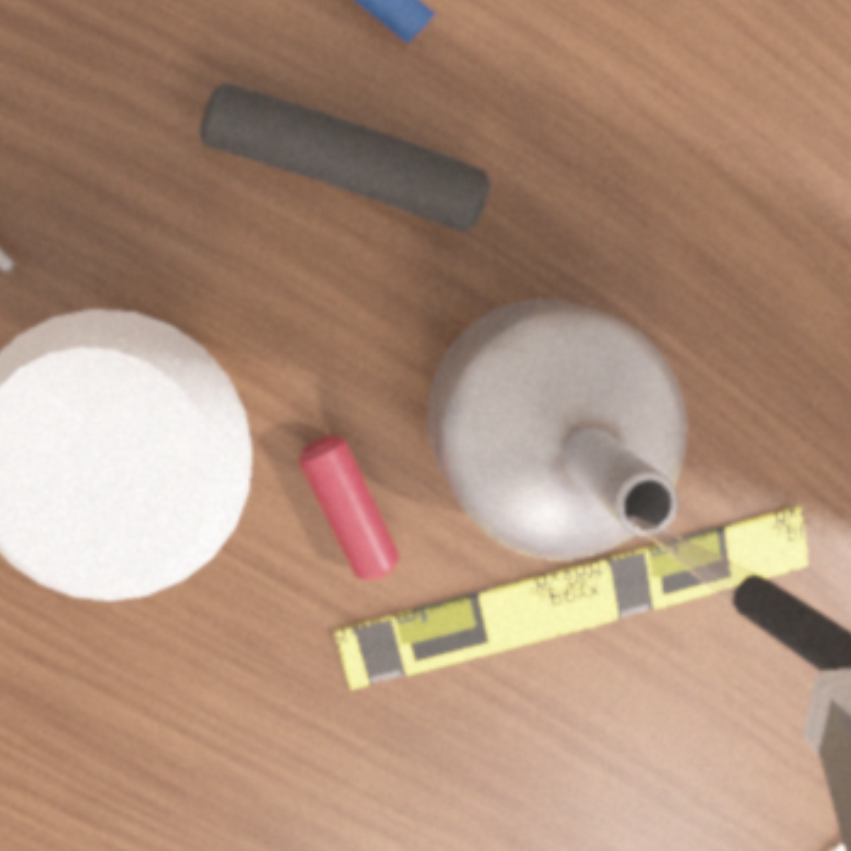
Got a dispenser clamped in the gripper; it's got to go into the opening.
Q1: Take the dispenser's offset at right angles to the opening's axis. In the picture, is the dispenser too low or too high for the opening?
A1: It's too low in the picture.
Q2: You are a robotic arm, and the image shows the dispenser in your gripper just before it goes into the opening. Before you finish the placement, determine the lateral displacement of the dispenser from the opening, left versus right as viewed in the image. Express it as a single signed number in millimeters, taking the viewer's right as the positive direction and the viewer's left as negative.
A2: -3.3 mm
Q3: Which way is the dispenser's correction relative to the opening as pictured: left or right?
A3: Right
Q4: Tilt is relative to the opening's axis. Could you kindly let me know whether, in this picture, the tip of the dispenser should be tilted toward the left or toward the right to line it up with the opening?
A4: The tip should be tilted toward the right.
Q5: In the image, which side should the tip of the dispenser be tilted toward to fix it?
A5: Right
